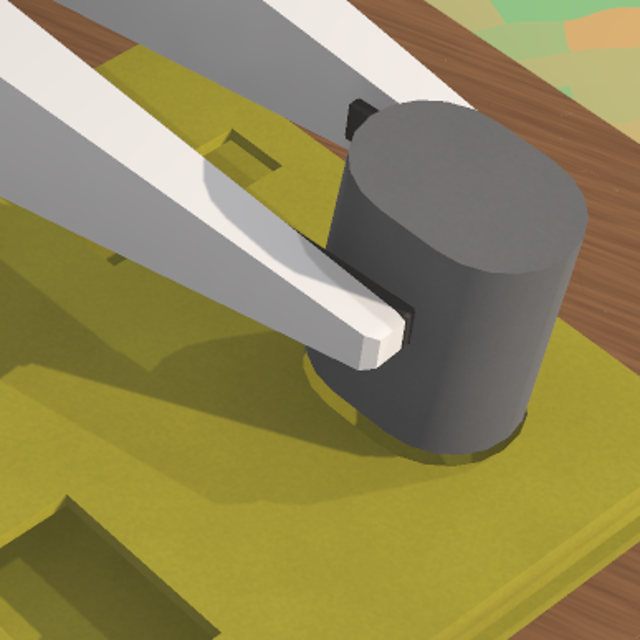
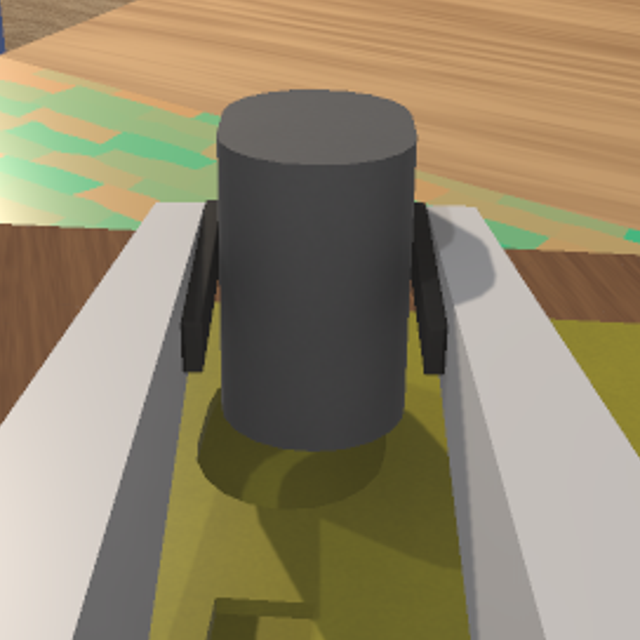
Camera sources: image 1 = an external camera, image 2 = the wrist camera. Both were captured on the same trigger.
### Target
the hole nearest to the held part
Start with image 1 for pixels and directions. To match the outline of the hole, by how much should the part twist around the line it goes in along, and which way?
Clockwise, 5°.
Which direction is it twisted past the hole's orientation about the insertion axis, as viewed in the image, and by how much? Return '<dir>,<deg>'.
counterclockwise,5
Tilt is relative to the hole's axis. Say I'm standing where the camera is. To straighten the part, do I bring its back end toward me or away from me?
Away
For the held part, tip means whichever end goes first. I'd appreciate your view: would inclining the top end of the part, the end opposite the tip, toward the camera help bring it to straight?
No
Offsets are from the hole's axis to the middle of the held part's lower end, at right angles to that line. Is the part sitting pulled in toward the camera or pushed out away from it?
Pulled in toward the camera, 2.9 mm.
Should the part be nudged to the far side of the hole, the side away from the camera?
Yes
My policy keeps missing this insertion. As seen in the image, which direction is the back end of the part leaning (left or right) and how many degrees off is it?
Right, 4 degrees
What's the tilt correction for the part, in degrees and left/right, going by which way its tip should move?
4° right
